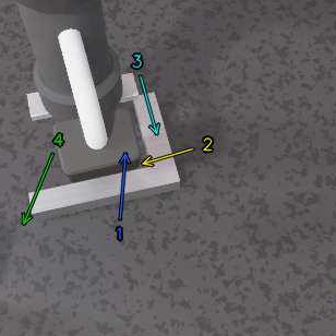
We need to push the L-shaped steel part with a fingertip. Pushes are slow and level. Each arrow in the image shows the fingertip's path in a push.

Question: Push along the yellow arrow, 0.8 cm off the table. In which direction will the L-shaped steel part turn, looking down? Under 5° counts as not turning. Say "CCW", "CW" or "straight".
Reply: straight
